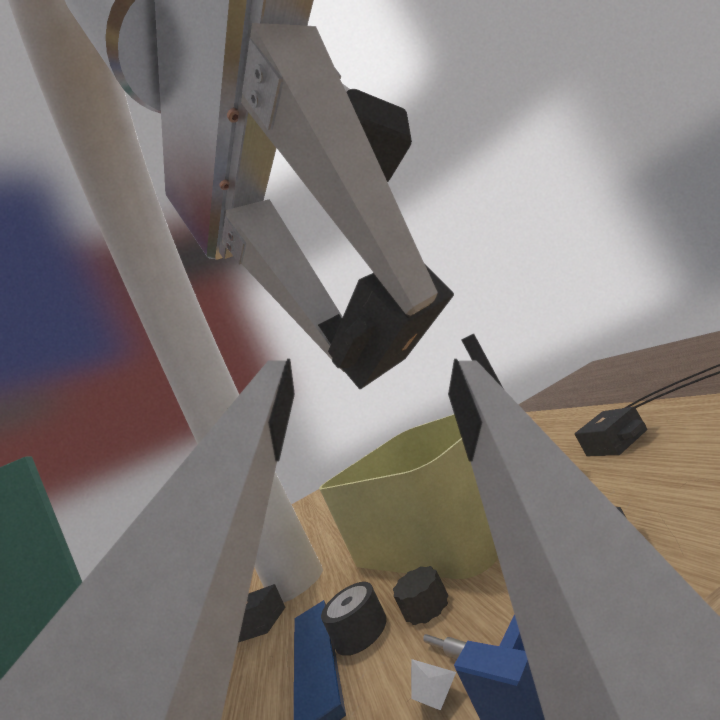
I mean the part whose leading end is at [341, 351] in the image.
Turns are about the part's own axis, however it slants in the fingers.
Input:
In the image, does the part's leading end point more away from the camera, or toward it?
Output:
toward
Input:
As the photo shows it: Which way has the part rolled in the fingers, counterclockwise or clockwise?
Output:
counterclockwise
